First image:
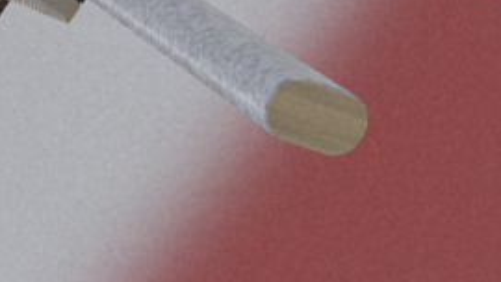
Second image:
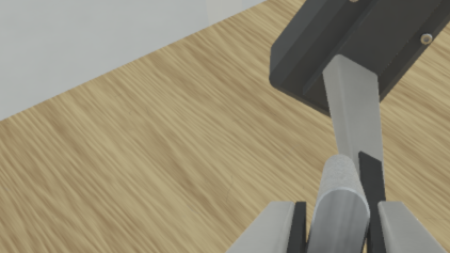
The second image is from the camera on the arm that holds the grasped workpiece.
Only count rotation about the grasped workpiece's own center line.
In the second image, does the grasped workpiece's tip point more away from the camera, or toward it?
Away
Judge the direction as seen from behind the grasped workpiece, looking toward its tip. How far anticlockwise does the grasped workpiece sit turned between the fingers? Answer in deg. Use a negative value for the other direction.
-13
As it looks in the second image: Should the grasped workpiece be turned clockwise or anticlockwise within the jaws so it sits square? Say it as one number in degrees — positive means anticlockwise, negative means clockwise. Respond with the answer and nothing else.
13
